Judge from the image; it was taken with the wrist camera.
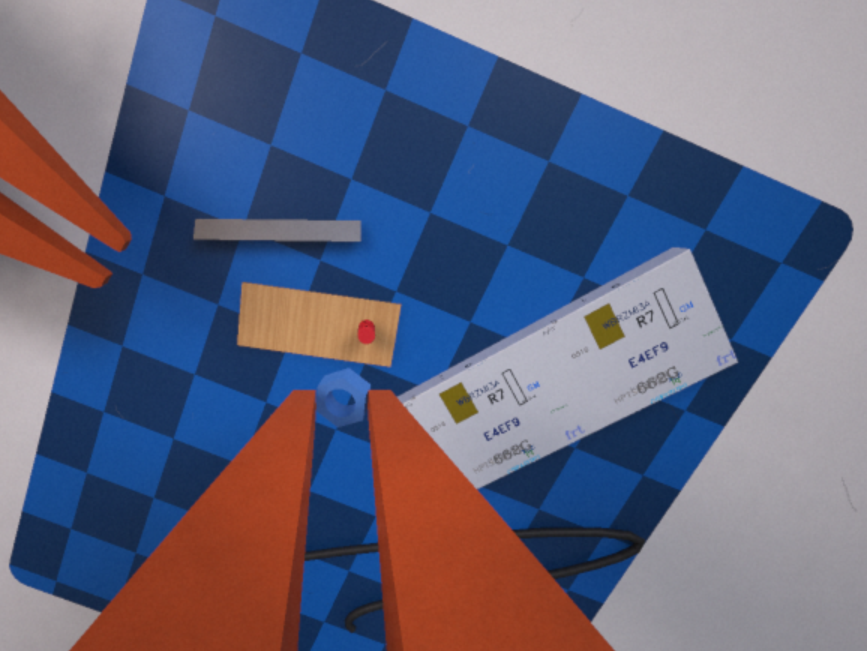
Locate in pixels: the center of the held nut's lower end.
(346, 391)
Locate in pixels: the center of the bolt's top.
(366, 335)
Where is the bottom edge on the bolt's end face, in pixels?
(366, 344)
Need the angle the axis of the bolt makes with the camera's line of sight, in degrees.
13.2
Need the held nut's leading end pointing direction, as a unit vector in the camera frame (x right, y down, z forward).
[0.25, -0.38, 0.89]
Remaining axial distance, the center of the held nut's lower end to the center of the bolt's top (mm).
Hard to tell when looking along the axis: about 76 to 99 mm. A look from the side would help.
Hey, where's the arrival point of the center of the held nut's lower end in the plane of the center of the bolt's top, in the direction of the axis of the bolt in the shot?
(355, 324)
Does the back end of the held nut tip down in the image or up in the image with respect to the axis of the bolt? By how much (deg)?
6.7 degrees down
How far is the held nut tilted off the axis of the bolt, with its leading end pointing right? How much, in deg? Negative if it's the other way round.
+11.3
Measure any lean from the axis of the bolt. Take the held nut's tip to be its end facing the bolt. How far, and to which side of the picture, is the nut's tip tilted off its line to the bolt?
11.3° to the right
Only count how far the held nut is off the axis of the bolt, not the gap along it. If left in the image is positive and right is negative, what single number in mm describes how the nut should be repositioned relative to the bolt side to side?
-5.0 mm
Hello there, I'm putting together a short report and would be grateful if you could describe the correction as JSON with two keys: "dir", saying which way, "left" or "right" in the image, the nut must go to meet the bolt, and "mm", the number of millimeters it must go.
{"dir": "right", "mm": 5.0}
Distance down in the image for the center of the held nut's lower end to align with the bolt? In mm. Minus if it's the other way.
+4.9
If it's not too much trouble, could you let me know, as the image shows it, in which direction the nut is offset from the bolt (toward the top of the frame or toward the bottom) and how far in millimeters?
Toward the top of the frame, 4.9 mm
